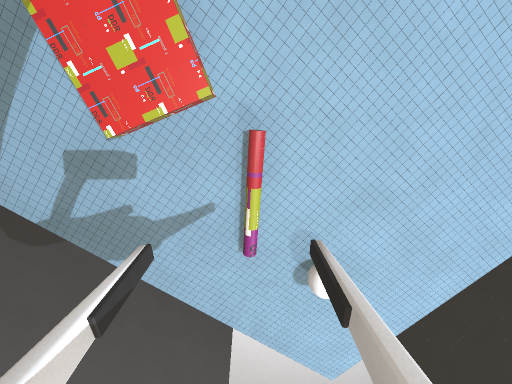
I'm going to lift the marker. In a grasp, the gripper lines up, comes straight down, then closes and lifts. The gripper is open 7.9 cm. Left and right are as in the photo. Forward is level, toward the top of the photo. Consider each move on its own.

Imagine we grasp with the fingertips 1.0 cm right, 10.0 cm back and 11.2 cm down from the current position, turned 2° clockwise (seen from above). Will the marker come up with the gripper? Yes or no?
No

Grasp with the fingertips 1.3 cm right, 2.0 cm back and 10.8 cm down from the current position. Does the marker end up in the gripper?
No.

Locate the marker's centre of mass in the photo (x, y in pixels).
(253, 198)

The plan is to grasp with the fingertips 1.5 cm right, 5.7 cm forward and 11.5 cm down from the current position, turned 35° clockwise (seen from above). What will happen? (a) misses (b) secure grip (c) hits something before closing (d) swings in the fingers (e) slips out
c

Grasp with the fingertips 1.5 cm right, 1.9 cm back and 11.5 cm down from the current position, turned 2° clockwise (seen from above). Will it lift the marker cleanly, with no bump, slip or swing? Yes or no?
Yes

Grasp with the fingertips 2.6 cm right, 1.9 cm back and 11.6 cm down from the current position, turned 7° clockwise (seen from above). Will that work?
Yes.

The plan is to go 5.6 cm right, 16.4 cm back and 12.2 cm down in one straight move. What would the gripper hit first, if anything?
The ball

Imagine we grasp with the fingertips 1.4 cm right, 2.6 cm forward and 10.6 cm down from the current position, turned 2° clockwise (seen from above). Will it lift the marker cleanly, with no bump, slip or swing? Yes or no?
No

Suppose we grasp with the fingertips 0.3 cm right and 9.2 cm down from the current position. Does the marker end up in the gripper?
No.
